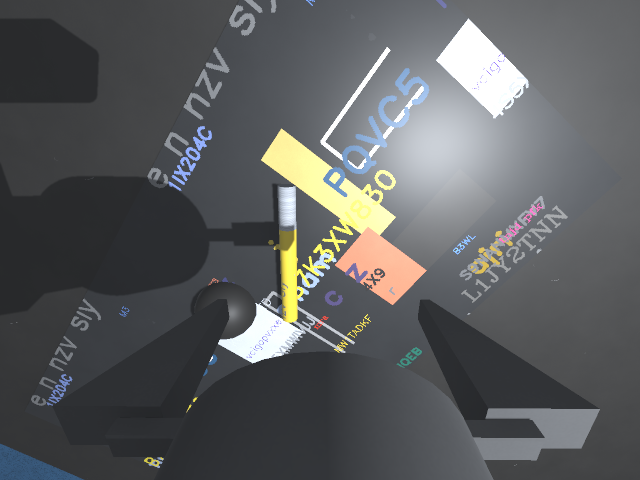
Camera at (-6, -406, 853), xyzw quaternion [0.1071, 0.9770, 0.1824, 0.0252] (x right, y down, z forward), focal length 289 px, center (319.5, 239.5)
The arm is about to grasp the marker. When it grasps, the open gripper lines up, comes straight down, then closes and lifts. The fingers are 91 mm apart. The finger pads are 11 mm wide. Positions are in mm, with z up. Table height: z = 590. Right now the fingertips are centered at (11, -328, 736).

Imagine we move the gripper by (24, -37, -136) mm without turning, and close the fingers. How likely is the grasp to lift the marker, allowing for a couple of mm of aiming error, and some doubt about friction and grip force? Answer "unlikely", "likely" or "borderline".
borderline

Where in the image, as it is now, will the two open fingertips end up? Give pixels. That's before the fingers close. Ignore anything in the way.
(236, 188) and (339, 188)
